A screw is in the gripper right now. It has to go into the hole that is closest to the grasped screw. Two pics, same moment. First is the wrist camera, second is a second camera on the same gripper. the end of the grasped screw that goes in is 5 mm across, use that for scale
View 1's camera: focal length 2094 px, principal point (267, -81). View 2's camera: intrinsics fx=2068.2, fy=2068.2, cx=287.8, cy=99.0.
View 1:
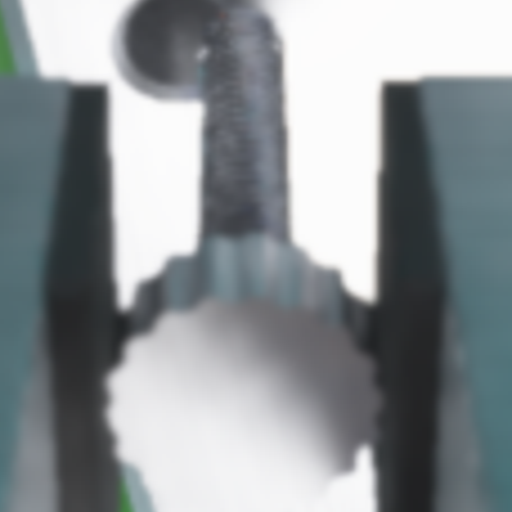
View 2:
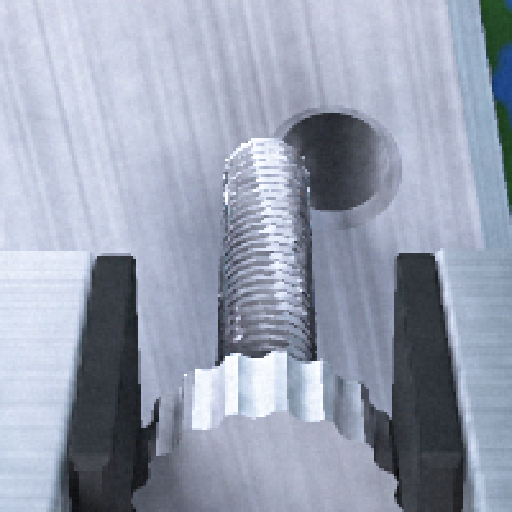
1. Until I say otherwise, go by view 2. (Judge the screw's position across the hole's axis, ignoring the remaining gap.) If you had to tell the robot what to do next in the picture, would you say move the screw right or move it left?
I'd say move it right.
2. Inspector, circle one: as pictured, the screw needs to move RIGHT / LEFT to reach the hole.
Right
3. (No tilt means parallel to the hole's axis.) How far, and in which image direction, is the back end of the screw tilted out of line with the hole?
2° to the right
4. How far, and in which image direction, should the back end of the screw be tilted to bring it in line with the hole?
2° to the left
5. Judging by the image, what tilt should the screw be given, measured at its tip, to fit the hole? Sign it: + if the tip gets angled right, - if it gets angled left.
2°
